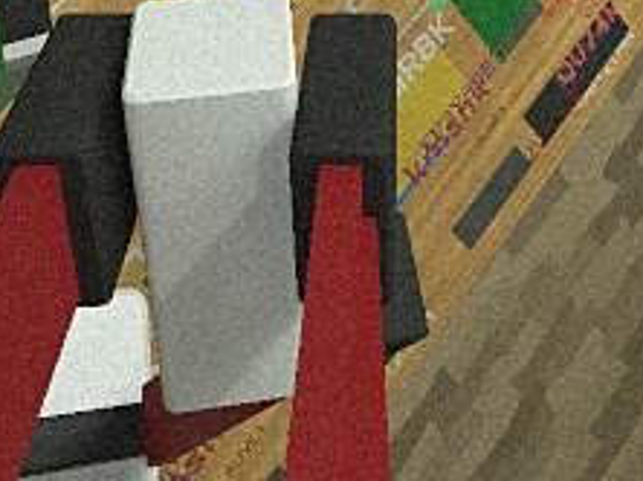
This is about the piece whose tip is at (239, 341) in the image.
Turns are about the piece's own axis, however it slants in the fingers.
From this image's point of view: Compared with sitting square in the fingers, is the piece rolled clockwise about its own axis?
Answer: no
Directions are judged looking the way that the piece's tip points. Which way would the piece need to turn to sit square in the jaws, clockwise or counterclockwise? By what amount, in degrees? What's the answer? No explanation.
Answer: clockwise, 9°
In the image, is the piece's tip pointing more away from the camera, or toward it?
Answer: away
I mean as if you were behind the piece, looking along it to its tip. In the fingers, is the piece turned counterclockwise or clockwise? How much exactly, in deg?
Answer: counterclockwise, 9°
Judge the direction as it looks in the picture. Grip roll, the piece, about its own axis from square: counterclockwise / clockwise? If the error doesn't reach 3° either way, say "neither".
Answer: counterclockwise
